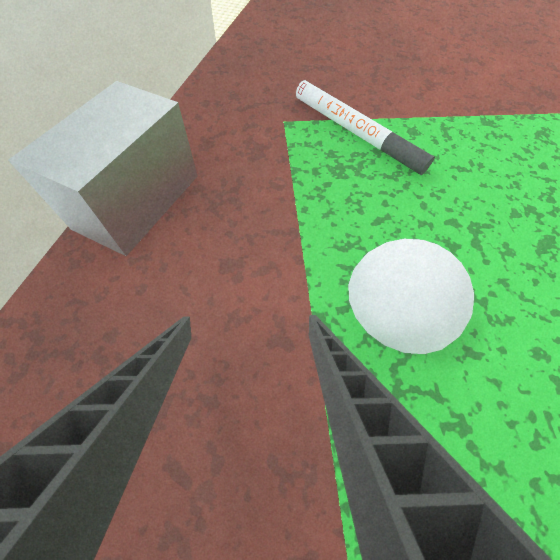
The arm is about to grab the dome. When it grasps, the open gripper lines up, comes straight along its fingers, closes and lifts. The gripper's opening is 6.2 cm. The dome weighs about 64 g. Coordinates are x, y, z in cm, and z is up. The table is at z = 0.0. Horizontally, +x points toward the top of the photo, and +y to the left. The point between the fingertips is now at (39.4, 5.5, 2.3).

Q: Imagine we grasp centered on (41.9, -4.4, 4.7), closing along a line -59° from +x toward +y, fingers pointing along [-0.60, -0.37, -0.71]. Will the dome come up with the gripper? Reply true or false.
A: false
